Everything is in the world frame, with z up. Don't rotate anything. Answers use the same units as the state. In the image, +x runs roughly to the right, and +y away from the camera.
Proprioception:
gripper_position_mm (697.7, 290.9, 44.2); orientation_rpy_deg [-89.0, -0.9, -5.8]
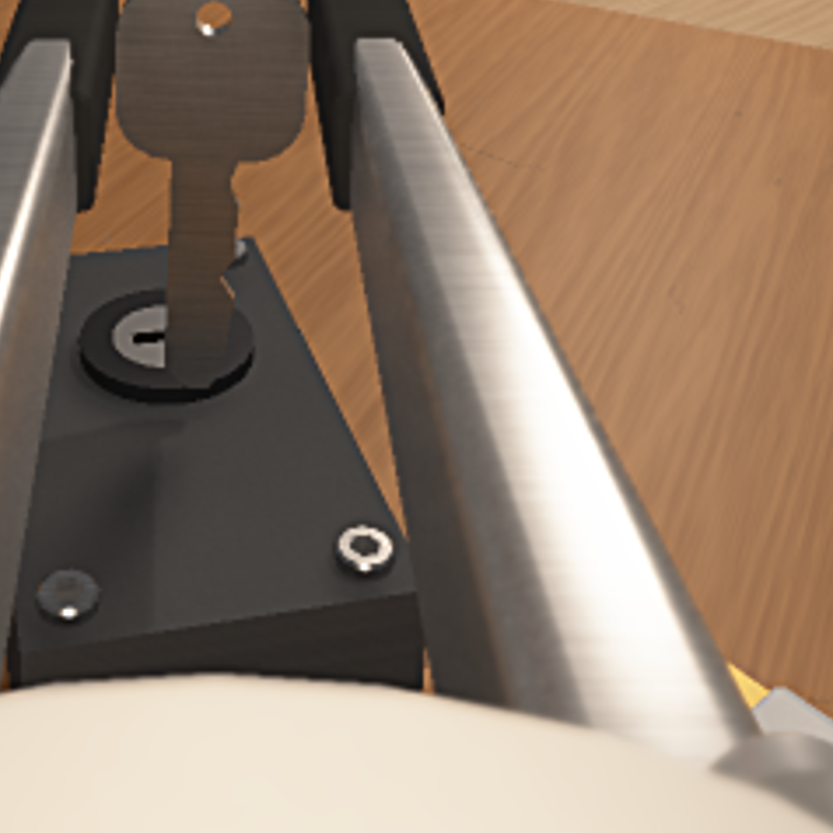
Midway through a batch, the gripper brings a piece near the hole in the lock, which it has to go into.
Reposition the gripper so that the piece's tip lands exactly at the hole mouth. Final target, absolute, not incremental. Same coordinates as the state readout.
(695.0, 305.5, 41.7)
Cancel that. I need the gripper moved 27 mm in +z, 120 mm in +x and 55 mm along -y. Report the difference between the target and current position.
(120.0, -55.0, 27.0)
